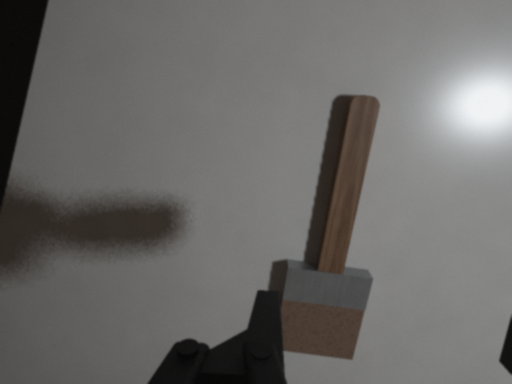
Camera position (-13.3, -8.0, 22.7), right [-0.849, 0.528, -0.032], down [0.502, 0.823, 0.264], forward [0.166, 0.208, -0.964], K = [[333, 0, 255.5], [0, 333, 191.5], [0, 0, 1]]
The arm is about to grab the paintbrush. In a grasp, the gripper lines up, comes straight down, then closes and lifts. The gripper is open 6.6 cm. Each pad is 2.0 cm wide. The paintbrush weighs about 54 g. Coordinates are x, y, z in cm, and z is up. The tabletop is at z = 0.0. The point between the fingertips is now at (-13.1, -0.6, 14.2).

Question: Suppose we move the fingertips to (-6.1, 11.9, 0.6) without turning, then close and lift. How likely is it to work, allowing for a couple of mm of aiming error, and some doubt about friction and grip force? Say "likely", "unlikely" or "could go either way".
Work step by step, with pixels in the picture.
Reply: Open fingertips: (279, 367) and (362, 371)
Their height above the table: 0.6 cm
Way in: clear.
Between the pads: nothing. They close 0.5 cm to the side of it.
Answer: unlikely
